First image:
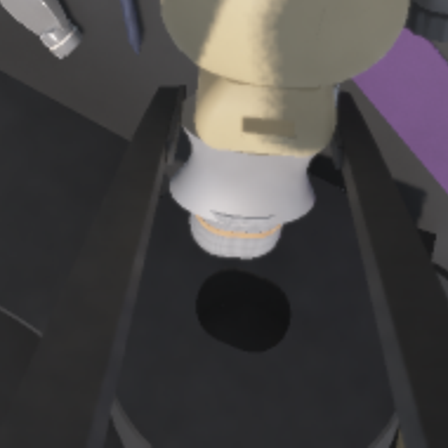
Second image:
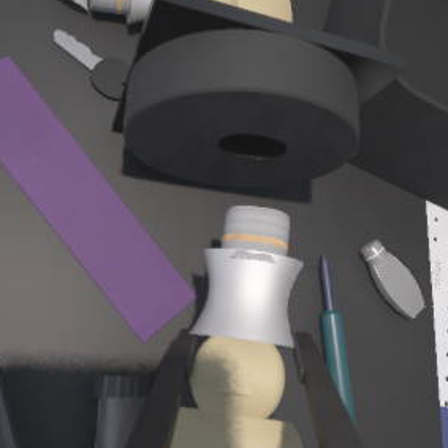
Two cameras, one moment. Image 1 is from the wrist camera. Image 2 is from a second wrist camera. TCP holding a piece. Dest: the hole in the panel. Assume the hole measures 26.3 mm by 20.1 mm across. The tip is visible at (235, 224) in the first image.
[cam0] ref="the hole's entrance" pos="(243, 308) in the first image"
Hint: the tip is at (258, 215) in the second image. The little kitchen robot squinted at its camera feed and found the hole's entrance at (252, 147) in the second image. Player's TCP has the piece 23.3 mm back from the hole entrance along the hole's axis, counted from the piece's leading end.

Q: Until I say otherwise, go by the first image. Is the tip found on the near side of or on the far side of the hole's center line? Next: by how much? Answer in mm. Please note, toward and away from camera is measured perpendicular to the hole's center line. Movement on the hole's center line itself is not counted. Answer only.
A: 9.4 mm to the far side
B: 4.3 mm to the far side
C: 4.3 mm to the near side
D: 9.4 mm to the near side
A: A
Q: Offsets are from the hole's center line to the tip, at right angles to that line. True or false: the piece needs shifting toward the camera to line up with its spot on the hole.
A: True
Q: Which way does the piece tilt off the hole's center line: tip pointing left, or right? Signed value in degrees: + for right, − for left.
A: -6
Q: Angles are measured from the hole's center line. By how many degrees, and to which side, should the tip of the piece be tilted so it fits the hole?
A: 6° to the right
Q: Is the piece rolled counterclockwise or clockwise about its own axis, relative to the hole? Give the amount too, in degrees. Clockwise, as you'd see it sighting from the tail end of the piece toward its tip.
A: counterclockwise, 20°
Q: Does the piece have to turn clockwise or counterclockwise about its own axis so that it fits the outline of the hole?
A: clockwise
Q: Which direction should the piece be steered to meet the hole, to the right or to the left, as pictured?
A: It should be steered to the right.
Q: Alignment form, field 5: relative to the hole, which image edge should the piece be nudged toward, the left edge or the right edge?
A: Right edge
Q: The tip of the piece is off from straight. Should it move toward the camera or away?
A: toward
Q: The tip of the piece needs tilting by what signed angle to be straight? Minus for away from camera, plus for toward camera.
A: +3°
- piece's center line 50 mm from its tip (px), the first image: (261, 108)
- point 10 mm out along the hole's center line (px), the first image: (244, 288)
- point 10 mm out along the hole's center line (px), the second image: (252, 172)
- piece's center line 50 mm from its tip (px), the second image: (240, 354)
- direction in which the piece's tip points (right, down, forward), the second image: [0.13, -0.92, 0.38]
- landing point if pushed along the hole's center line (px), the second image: (259, 157)
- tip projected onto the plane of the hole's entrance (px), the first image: (233, 273)
